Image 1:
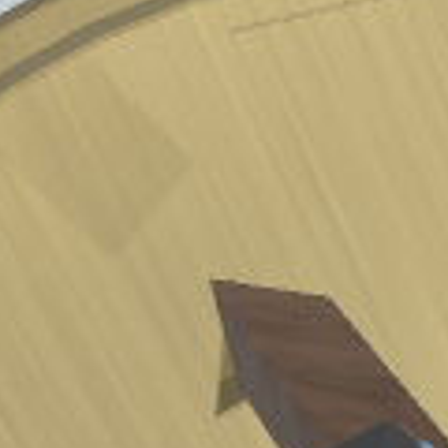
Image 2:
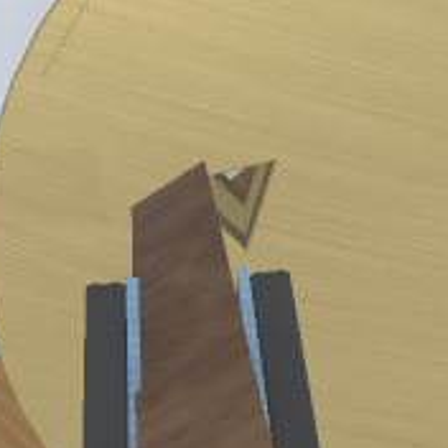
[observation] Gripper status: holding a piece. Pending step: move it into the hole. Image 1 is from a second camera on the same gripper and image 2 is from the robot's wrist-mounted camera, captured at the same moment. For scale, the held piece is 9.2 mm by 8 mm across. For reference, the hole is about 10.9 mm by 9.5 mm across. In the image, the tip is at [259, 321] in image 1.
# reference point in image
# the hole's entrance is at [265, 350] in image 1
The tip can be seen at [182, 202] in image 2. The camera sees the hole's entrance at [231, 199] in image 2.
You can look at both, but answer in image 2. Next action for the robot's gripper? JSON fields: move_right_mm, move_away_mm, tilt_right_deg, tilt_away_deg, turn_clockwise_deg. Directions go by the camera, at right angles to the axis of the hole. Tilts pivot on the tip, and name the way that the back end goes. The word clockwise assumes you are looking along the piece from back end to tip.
{"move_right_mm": 5.3, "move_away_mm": 1.3, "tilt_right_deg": -6, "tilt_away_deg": -1, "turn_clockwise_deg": 20}
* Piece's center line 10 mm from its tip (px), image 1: [308, 389]
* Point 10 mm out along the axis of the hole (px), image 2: [231, 230]
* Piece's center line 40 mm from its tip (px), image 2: [211, 394]
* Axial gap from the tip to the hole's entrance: 5.9 mm
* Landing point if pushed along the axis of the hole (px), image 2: [184, 185]
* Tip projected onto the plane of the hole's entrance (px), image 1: [237, 291]
